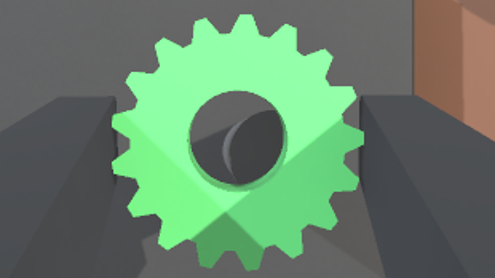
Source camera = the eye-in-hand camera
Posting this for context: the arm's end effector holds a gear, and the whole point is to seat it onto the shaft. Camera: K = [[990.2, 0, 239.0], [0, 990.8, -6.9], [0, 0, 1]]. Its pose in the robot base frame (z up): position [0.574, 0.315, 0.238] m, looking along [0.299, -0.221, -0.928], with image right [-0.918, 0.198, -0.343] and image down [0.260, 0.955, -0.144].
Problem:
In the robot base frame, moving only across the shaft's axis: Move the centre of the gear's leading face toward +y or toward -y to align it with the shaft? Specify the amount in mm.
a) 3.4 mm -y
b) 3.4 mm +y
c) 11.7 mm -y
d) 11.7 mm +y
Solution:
b
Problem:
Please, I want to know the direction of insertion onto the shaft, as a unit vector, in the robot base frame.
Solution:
[0.36, -0.09, -0.93]
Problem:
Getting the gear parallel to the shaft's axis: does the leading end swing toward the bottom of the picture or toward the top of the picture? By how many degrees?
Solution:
Down, 3°
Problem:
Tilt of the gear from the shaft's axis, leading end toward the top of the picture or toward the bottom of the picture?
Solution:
Up
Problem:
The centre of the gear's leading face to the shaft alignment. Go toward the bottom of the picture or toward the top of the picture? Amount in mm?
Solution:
Down, 2.4 mm
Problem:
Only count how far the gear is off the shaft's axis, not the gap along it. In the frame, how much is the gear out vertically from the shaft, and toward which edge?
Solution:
2.4 mm, toward the top edge
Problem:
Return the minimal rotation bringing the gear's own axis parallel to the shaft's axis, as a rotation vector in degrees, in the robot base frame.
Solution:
[3, -2, 1]
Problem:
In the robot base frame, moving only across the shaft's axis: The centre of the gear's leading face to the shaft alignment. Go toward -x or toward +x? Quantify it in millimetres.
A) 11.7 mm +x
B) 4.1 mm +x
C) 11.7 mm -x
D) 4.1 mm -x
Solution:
D
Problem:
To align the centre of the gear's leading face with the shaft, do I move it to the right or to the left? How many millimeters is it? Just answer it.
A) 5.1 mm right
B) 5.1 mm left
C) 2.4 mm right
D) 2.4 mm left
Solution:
A
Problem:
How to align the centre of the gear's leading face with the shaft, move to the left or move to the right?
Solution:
Right
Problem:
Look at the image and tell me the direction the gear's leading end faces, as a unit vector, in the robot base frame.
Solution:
[0.33, -0.14, -0.93]
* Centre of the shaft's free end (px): x=274, y=155
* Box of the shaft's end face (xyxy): [229, 110, 318, 201]
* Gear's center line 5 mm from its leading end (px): x=237, y=139
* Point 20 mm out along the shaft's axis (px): x=285, y=158
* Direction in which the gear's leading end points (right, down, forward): [-0.01, 0.09, 1.00]
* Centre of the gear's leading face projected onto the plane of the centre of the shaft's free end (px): x=236, y=137
